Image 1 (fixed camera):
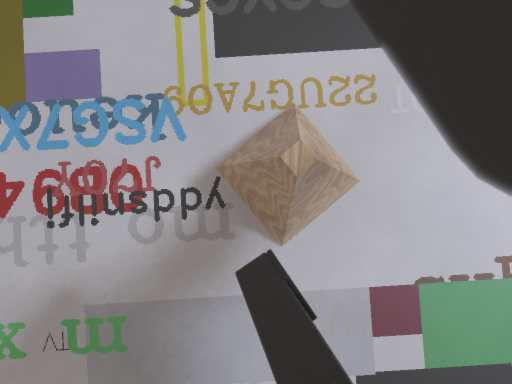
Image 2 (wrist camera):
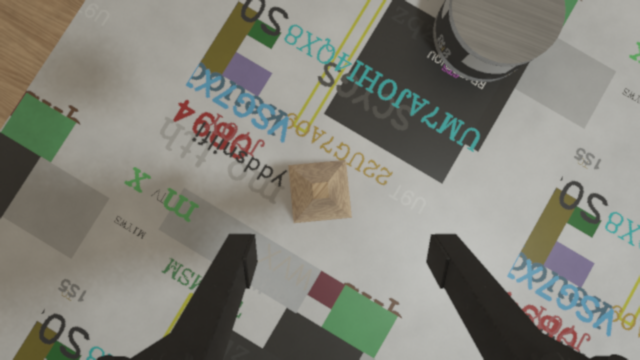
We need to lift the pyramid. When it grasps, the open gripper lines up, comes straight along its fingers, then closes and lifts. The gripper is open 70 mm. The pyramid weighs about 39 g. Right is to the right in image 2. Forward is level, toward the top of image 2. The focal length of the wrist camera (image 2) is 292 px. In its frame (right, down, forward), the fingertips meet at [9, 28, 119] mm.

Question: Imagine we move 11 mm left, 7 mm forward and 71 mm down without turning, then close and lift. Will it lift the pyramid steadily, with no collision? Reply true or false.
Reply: false

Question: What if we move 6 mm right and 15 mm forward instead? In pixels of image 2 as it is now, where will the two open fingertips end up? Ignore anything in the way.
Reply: [272, 211] and [442, 211]

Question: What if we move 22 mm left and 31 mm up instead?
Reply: [160, 267] and [393, 267]

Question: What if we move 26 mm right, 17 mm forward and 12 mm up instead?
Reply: [321, 206] and [508, 206]

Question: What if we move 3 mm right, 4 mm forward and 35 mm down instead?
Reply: [276, 229] and [408, 229]
